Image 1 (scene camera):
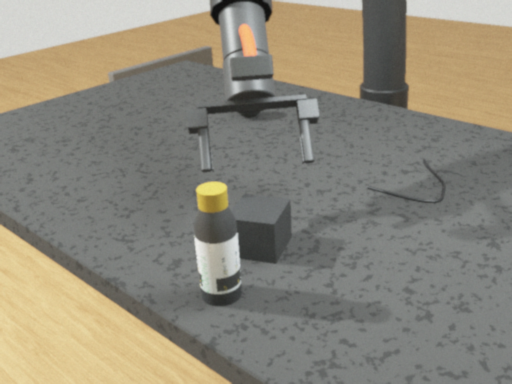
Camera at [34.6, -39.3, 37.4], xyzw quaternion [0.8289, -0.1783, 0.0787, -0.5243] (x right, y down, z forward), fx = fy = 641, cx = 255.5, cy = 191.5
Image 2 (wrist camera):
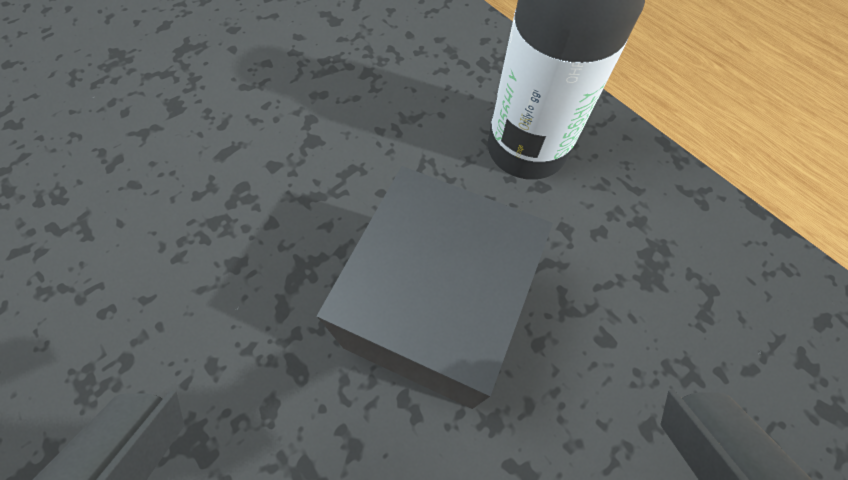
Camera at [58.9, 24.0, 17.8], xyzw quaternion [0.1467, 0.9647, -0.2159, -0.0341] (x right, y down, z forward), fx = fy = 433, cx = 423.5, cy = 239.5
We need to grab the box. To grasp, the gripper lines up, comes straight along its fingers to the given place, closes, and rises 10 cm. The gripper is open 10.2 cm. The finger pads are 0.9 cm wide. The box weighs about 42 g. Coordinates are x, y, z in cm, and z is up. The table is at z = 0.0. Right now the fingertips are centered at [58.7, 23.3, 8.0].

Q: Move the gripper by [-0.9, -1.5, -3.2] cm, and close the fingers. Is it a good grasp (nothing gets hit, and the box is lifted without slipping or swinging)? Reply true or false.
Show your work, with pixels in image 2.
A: Open fingertips: [262, 352] and [608, 352]
Their height above the table: 4.8 cm
Way in: clear.
The fingers overlap it by 0.6 cm from their tips.
They meet a corner or a slope.
That's too steep for friction to hold.
Answer: false

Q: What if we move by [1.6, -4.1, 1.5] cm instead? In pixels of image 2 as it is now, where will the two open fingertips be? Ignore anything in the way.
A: [55, 229] and [534, 229]

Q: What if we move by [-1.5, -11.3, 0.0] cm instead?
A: [203, 35] and [520, 35]

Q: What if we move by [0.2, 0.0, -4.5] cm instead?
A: [248, 421] and [581, 421]

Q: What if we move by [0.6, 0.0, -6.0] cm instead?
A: [254, 426] and [558, 426]
